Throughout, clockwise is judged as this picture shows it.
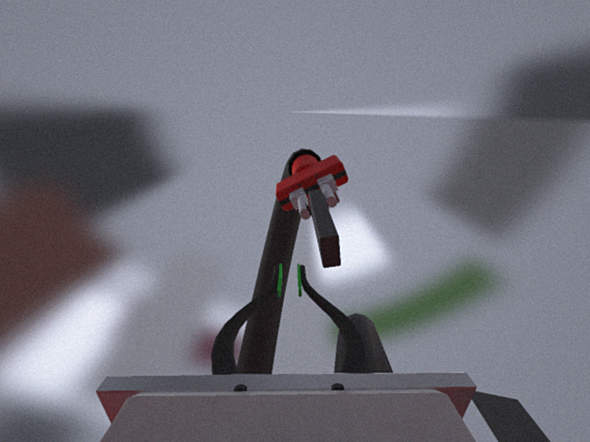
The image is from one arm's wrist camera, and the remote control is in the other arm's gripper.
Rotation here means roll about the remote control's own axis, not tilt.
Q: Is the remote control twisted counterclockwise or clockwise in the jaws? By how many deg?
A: Clockwise, 17.8°
